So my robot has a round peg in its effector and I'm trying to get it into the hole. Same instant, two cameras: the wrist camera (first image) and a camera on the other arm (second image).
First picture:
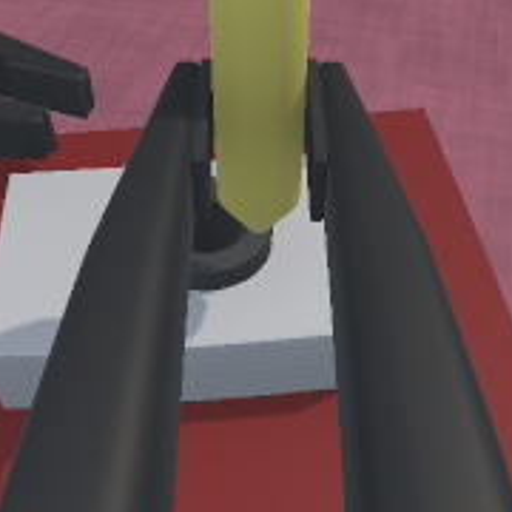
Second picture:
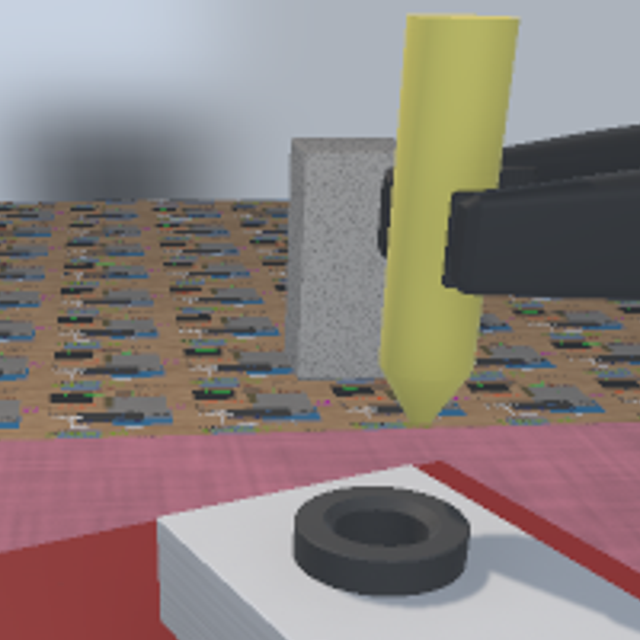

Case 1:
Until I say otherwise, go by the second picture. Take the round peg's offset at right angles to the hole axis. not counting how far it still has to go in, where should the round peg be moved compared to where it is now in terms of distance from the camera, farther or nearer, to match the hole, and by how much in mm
nearer, 18.7 mm
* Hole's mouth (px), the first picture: (205, 220)
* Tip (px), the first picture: (259, 226)
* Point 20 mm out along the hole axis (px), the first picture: (202, 160)
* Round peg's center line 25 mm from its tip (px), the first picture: (259, 140)
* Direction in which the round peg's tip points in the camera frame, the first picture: [0.00, 0.79, 0.61]
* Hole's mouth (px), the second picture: (382, 520)
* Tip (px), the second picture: (420, 420)
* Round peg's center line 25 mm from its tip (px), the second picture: (434, 286)
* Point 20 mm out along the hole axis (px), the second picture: (391, 416)
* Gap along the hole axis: 13.1 mm
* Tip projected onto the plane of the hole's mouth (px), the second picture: (413, 483)
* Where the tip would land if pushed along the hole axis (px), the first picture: (259, 264)
